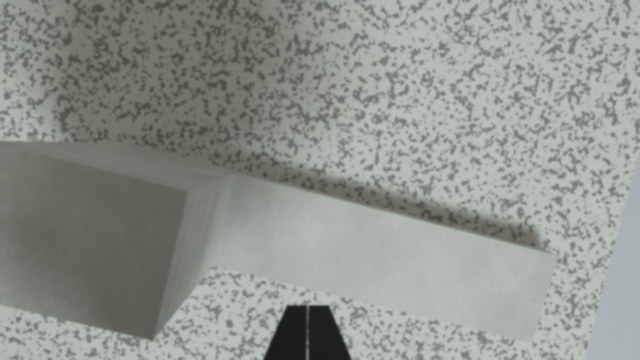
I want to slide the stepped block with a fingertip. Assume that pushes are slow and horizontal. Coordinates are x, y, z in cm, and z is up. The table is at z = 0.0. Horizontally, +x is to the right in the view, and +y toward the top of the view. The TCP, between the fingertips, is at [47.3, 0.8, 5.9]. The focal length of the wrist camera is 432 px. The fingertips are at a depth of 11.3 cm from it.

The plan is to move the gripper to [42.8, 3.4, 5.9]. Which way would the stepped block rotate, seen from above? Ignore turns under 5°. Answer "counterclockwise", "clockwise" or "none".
none
